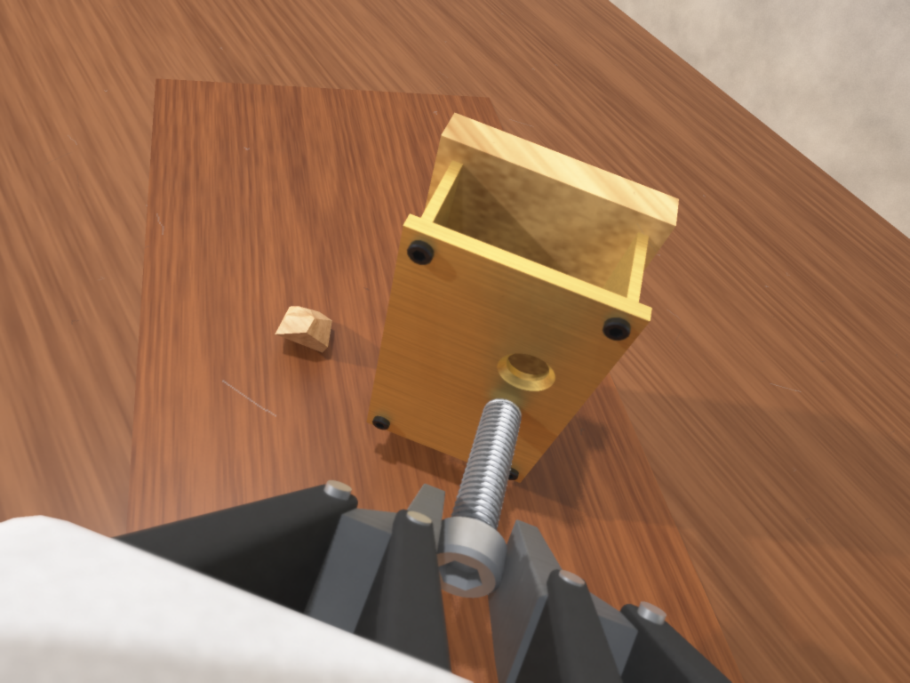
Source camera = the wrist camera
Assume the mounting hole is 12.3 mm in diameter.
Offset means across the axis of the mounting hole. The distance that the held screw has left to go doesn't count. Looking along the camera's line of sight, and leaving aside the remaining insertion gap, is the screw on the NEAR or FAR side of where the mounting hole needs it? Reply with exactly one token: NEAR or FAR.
FAR
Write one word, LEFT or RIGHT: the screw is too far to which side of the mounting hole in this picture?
LEFT
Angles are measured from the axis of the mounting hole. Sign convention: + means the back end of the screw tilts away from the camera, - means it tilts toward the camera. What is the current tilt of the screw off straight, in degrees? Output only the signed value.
-16
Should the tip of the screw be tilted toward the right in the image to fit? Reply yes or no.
yes
